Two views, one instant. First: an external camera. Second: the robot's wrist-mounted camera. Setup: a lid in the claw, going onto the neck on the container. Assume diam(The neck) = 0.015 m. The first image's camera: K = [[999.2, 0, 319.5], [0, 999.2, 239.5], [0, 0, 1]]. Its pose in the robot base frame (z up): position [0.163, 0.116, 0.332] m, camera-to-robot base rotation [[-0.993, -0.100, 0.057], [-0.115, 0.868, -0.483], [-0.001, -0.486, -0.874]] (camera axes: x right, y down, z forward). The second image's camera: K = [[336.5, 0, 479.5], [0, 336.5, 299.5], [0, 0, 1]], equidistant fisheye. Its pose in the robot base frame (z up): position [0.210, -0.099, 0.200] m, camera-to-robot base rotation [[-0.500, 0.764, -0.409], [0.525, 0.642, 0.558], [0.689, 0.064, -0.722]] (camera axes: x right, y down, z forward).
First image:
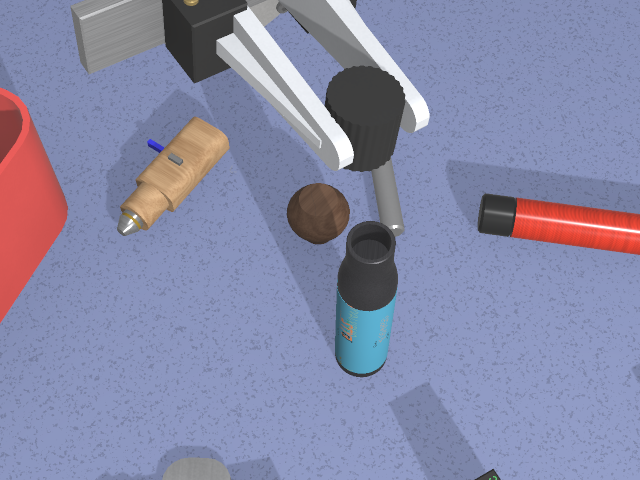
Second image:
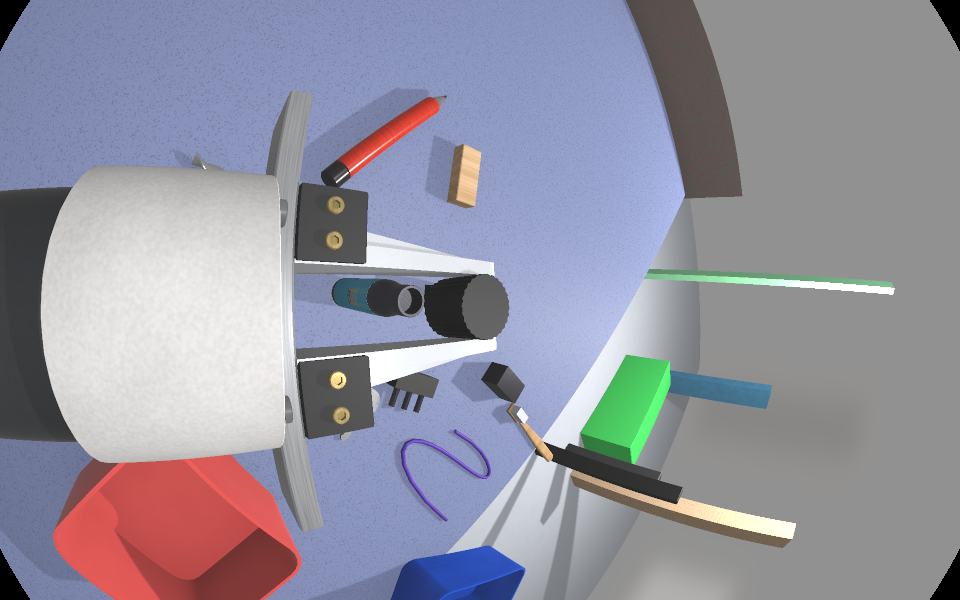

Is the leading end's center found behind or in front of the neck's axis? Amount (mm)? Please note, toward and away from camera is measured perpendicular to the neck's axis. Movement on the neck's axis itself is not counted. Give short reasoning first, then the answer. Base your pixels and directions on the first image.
The first image: leading end at x=357, y=141, neck at x=371, y=241
The second image: leading end at x=448, y=307, neck at x=411, y=301
Let g be the gap along the axis, d the offset away from the first image's camera, and s the offset to the right in the first image
s ≈ -5.8 mm
In the first image it looks 26.6 mm out along the axis: 0.49 g + 0.87 d + 0.02 s = 26.6
In the second image it looks 13.0 mm out along the axis: 0.53 g - 0.72 d + 0.45 s = 13.0
Solving: g = 40.3 mm, d = 8.0 mm
So: Behind, 8.0 mm
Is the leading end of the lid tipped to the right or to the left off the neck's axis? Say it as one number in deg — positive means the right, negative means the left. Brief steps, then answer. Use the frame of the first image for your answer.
Leading end at x=357, y=141
10 mm back along its center line: x=362, y=118
If it were straight, that would be at x=359, y=119
The difference has a component of 2.8 px to the right
At about 3.82 px/mm, that's 2.8 / 3.82 = 0.7 mm
Its rear end leans asin(0.7 / 10) = 4° that way, so its leading end points to the left
So: -4
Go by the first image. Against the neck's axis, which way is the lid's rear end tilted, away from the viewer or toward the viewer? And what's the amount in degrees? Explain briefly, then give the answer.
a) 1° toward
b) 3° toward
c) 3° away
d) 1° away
Leading end at x=357, y=141
10 mm back along its center line: x=362, y=118
If it were straight, that would be at x=359, y=119
The difference has a component of 2.0 px away from the viewer
At about 3.11 px/mm, that's 2.0 / 3.11 = 0.6 mm
Its rear end leans asin(0.6 / 10) = 3° that way, so its leading end points toward the viewer
So: c
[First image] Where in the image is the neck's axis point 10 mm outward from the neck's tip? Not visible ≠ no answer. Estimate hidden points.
x=372, y=225
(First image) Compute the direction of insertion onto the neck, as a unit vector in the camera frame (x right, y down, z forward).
[0.00, 0.49, 0.87]
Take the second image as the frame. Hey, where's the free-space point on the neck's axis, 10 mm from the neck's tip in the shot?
x=423, y=302
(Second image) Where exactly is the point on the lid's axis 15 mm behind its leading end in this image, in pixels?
x=478, y=307
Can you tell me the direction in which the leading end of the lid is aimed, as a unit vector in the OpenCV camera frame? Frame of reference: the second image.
[-0.69, 0.03, 0.73]
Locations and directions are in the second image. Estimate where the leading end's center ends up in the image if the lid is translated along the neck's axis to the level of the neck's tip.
x=392, y=300
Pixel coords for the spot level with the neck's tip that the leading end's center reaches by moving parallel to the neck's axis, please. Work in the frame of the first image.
x=353, y=217
